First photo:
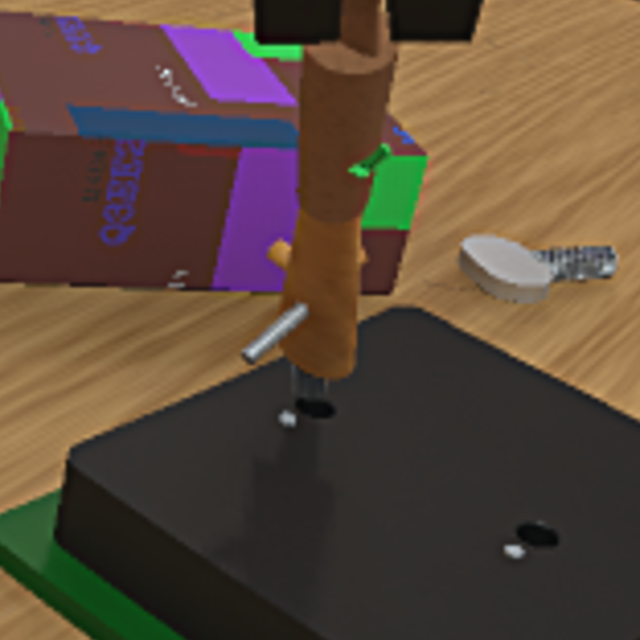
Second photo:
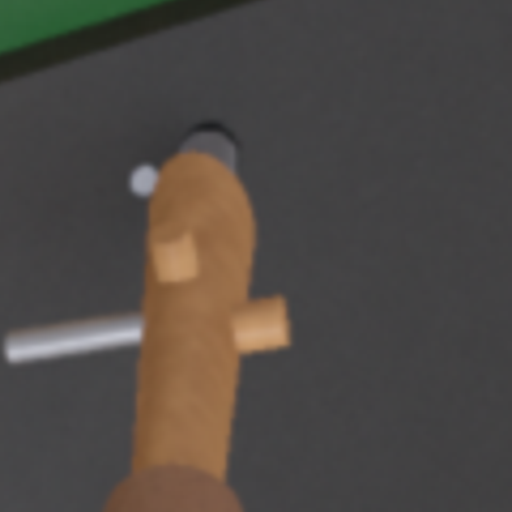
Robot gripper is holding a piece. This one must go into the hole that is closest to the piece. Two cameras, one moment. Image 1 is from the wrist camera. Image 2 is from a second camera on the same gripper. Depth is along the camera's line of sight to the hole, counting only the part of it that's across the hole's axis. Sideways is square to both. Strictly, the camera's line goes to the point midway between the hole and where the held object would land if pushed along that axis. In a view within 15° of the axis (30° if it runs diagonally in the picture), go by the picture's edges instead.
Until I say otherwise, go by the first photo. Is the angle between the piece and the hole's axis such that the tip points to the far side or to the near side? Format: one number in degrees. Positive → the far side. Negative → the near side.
30
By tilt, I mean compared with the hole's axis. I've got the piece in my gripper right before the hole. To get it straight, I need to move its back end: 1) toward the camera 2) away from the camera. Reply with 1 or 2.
2
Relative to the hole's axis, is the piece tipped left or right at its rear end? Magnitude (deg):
left, 3°
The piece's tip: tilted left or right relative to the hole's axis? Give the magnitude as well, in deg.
right, 3°
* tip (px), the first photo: (309, 385)
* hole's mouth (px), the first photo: (315, 406)
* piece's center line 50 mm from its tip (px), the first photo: (341, 121)
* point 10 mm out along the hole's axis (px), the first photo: (333, 336)
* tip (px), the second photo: (208, 156)
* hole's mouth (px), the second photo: (209, 155)
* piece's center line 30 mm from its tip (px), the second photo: (183, 419)
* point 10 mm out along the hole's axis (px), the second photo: (262, 180)
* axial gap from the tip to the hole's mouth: 3 mm
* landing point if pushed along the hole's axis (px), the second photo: (193, 149)
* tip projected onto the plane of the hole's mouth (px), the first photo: (304, 406)
